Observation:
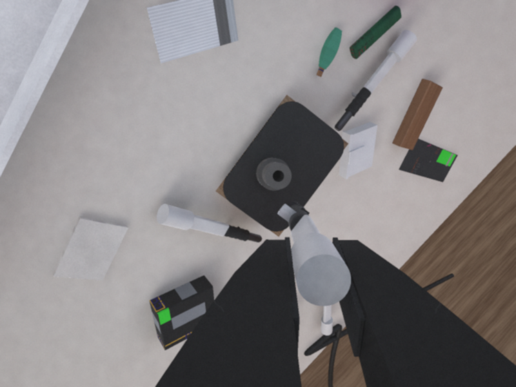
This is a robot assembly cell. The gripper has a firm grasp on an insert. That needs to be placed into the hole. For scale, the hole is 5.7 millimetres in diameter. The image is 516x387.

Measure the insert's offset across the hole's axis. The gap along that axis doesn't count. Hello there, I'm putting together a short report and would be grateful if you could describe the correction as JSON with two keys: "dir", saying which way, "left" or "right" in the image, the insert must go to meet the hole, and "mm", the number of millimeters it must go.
{"dir": "right", "mm": 0.9}

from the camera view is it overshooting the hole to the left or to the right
to the left

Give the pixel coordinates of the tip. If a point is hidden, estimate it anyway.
(293, 207)

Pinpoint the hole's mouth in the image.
(278, 176)

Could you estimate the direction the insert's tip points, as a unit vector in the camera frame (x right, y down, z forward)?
[0.01, -0.16, 0.99]

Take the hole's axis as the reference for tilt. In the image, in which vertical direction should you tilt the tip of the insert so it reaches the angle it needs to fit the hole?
Down

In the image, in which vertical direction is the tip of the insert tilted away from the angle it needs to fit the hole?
Up

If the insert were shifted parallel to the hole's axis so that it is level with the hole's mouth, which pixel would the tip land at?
(276, 194)

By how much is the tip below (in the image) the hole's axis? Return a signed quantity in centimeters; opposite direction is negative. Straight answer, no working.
0.90

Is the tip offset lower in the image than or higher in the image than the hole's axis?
lower
